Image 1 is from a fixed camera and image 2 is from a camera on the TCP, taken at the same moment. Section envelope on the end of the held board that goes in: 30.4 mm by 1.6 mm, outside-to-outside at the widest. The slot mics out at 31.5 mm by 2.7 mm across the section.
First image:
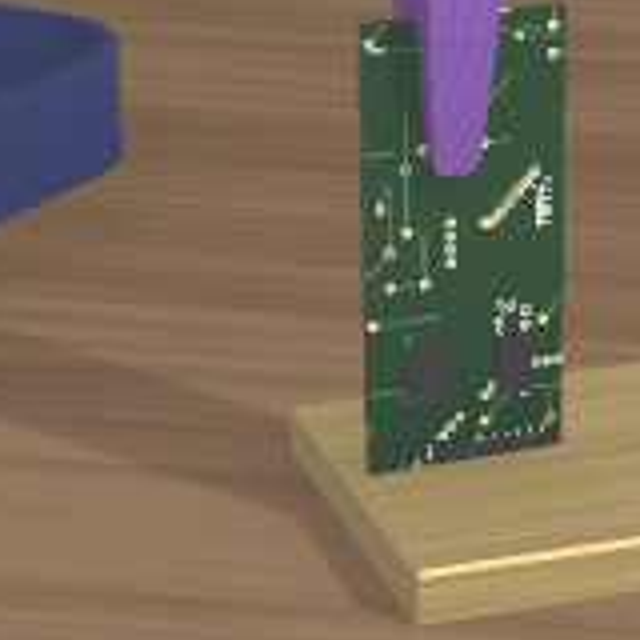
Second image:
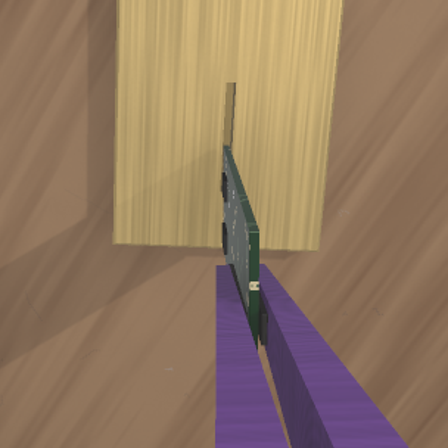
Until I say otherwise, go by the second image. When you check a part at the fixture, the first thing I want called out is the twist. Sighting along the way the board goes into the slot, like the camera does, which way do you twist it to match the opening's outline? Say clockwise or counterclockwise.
clockwise

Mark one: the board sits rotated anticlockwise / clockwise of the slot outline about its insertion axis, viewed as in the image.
anticlockwise

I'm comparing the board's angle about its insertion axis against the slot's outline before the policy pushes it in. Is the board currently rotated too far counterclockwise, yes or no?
Yes.

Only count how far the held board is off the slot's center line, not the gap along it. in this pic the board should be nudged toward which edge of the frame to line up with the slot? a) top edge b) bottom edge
a

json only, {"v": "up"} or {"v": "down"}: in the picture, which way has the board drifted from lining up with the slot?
{"v": "down"}
